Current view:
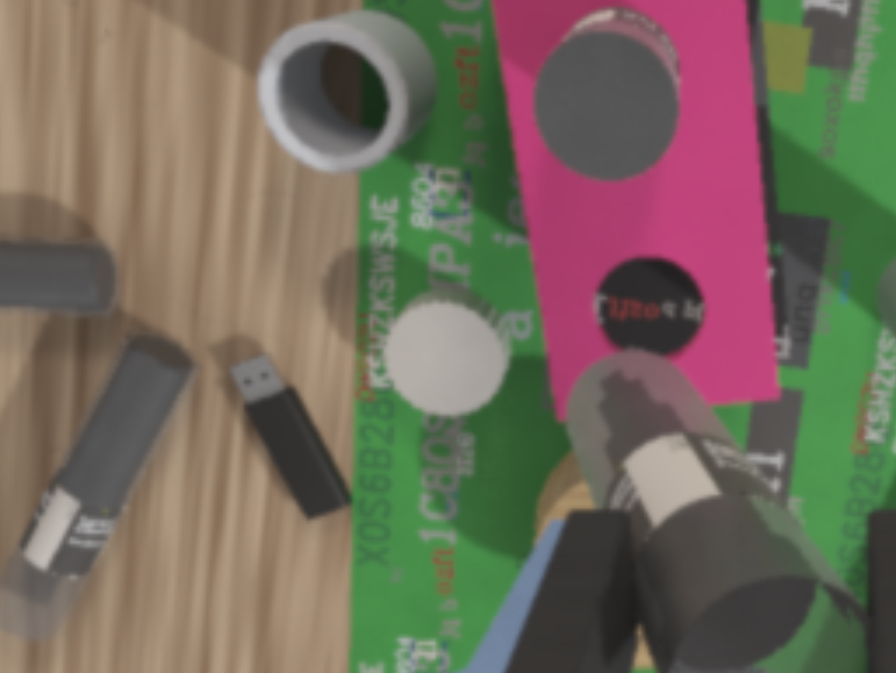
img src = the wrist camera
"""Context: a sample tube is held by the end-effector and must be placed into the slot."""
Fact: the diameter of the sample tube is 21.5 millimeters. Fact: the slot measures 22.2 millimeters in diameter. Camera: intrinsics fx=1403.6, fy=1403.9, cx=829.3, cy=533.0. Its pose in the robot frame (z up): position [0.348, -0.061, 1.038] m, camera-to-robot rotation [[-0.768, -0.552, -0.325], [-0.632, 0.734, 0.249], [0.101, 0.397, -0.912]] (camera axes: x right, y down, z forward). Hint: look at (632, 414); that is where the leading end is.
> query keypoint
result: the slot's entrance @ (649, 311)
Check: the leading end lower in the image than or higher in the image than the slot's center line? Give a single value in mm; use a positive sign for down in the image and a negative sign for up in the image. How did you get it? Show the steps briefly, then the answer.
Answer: Leading end at (632, 414), slot at (649, 311)
Gap along the axis ≈ 54.8 mm
Pushed straight in, it lands at (639, 326)
Its miss has a component of 15.2 px down in the image
Scale that way ≈ 4.94 px/mm
Offset = 15.2 / 4.94 = 3.1 mm
Final answer: +3.1

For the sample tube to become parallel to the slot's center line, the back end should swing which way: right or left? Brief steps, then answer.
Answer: Leading end at (632, 414)
50 mm back along its center line: (684, 509)
If it were straight, that would be at (621, 536)
The difference has a component of 64.2 px right
At about 7.7 px/mm, that's 64.2 / 7.7 = 8.3 mm
Its back end leans asin(8.3 / 50) = 10° that way, so its leading end points left
Final answer: Left

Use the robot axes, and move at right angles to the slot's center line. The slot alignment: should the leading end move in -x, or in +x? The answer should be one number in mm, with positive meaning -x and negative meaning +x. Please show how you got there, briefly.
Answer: Move right ≈ 2.2 mm, along [-0.77, -0.64, 0.00]
Move down in the image ≈ -3.1 mm, along [-0.64, 0.77, 0.00]
x: 2.2 × -0.77 + -3.1 × -0.64 = 0.3 mm
Final answer: -0.3

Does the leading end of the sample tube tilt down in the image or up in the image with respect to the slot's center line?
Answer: Down

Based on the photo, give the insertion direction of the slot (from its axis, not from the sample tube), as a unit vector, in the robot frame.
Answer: [0.00, 0.00, -1.00]

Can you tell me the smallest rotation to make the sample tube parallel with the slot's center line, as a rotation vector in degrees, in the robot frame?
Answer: [-9, 5, 0]

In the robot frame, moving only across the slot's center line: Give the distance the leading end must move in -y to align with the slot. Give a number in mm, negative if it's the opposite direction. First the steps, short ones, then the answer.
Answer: Move right ≈ 2.2 mm, along [-0.77, -0.64, 0.00]
Move down in the image ≈ -3.1 mm, along [-0.64, 0.77, 0.00]
y: 2.2 × -0.64 + -3.1 × 0.77 = -3.8 mm
Final answer: +3.8

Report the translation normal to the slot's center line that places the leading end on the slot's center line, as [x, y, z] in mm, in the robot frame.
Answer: [0.3, -3.7, 0.0]
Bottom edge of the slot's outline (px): (652, 364)
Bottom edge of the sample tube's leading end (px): (635, 471)
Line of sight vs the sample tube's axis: 16°
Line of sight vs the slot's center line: 14°
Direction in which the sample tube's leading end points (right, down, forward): [-0.27, -0.33, 0.91]
